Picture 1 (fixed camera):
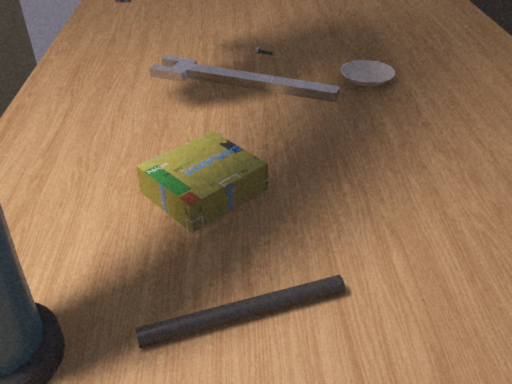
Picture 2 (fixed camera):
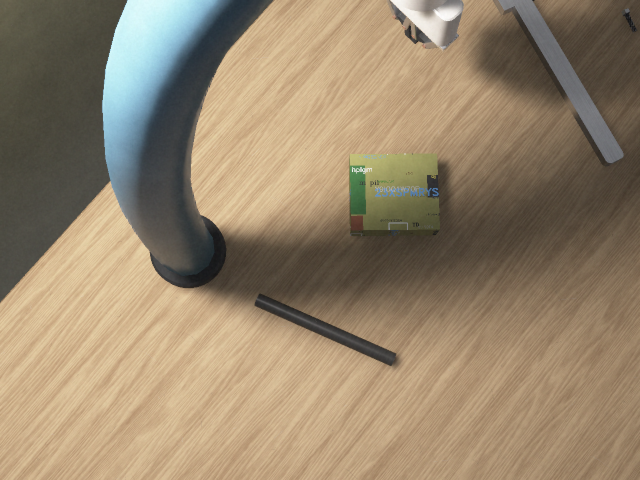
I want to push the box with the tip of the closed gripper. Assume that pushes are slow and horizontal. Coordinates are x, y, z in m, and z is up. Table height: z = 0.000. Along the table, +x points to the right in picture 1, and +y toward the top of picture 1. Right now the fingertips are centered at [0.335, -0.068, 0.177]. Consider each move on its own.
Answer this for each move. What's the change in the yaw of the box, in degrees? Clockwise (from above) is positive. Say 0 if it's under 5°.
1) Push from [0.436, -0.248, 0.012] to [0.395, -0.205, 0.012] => 34
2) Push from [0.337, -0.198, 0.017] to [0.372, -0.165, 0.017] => 16
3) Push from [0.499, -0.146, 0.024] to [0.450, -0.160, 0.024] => 0
